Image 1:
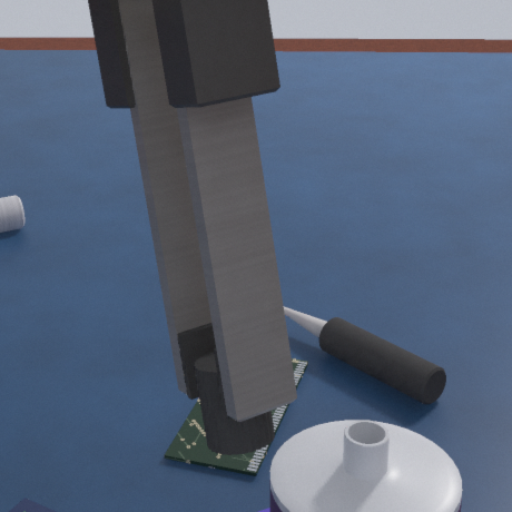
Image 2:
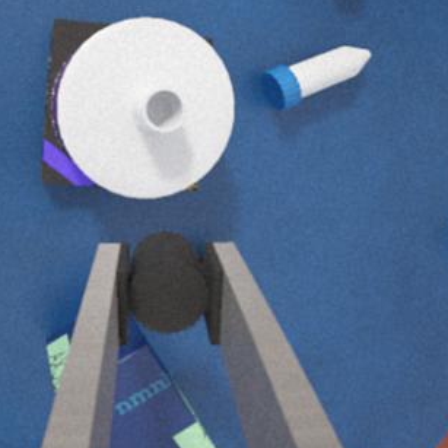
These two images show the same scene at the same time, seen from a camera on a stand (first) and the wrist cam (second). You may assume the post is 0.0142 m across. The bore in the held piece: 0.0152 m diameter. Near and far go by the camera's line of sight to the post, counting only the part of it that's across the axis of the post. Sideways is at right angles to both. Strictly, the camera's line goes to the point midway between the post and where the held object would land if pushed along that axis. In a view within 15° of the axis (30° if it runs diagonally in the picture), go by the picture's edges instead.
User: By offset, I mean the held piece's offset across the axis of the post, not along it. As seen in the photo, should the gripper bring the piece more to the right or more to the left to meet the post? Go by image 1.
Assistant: It should bring it more to the right.

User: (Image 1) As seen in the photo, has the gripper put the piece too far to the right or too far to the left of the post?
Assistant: It has put it too far to the left.

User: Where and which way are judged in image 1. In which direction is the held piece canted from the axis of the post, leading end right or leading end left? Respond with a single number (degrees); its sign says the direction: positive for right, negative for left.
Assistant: 9

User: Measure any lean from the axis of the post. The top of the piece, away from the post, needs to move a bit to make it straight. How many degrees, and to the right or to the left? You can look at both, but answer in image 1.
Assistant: 9° to the right

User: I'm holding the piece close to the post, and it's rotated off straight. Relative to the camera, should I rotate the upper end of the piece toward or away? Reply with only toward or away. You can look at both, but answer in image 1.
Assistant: toward

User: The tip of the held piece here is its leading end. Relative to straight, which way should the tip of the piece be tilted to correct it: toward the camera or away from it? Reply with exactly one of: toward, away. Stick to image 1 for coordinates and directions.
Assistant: away

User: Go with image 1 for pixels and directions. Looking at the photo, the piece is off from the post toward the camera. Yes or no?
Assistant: Yes

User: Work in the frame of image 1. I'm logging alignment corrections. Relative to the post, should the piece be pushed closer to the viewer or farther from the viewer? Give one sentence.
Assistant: It should be pushed farther from the viewer.
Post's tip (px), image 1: (366, 432)
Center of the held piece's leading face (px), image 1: (241, 440)
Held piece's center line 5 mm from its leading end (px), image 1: (238, 423)
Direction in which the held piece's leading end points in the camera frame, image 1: [0.16, 0.97, 0.16]
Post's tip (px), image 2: (164, 109)
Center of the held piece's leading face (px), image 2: (164, 263)
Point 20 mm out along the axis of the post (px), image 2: (187, 111)
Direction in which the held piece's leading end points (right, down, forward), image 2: [0.00, -0.31, 0.95]
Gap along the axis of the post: 0.0117 m
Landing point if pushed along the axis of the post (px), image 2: (153, 251)
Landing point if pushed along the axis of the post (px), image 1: (241, 473)

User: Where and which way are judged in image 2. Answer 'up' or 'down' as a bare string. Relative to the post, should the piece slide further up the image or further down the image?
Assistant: up

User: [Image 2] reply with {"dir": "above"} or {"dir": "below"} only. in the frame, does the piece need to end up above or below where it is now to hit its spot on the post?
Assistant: {"dir": "above"}

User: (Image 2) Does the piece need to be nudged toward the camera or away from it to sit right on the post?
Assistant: Toward it

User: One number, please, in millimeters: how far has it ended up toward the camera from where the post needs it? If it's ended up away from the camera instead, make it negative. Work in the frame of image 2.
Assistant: -19.8 mm
